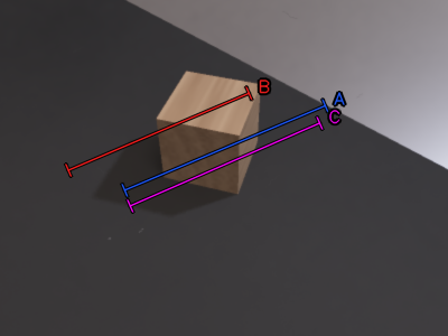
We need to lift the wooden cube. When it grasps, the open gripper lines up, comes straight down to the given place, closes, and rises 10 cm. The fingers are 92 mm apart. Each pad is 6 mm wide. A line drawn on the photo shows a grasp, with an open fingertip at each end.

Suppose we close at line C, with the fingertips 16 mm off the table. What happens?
It slips out as the fingers close.
